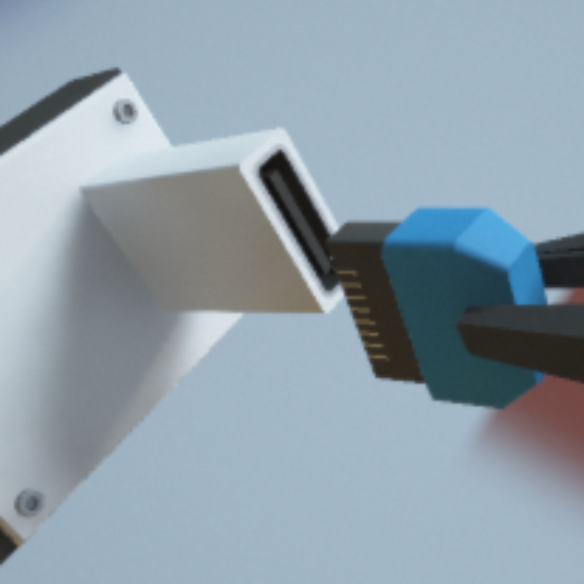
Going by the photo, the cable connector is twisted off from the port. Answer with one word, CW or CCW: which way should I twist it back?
CCW
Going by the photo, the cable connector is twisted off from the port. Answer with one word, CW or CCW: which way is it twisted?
CW
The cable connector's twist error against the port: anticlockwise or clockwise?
The twist error is clockwise.
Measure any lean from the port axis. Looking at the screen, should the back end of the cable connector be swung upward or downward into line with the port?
upward
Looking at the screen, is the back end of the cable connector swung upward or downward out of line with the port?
downward
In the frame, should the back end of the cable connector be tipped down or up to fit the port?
up
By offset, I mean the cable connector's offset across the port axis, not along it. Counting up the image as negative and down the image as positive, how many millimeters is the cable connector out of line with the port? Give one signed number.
+12.8 mm
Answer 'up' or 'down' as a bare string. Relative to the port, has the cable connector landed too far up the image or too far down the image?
down
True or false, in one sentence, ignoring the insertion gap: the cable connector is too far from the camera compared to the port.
False, it is not too far from the camera.
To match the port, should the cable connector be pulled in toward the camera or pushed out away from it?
Pushed out
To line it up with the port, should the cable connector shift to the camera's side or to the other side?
the other side
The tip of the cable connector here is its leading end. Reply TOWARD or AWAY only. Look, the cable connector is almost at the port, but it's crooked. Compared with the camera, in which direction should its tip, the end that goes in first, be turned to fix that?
AWAY
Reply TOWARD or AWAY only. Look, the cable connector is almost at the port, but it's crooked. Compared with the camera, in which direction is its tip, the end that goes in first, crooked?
TOWARD
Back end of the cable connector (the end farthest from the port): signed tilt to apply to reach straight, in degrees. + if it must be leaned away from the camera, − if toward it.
-6°
